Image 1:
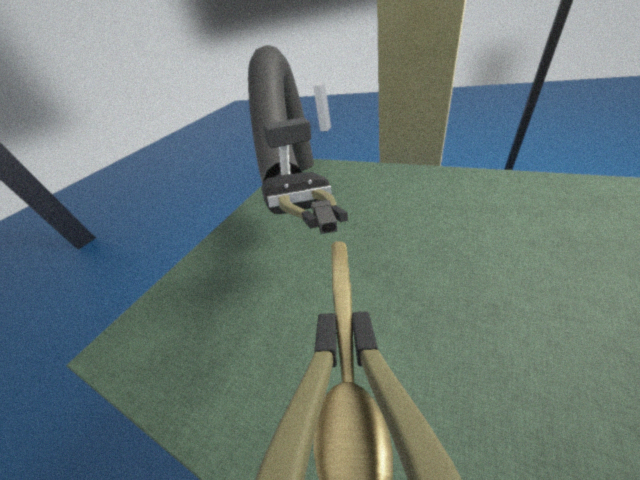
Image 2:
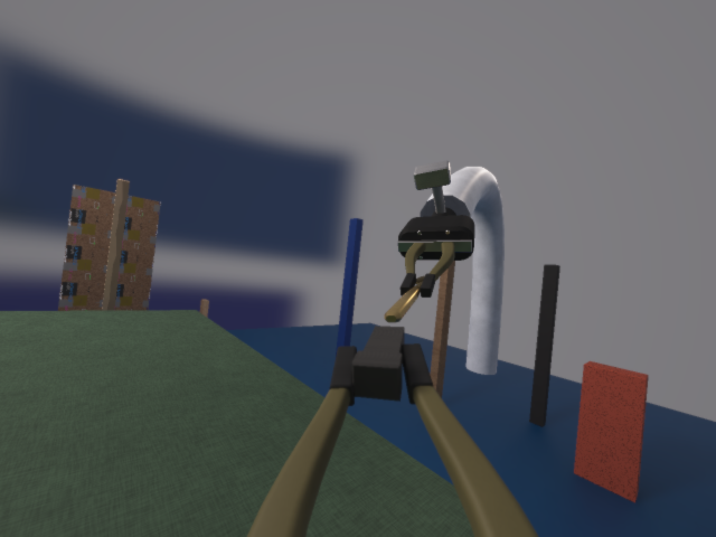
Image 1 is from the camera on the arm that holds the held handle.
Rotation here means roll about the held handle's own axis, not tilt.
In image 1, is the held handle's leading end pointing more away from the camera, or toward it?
Away
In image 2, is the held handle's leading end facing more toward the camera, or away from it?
Toward
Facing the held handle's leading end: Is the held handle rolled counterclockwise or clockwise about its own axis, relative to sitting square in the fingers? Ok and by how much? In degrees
Counterclockwise, 9°
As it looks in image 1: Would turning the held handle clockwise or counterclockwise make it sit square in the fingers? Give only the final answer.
Counterclockwise
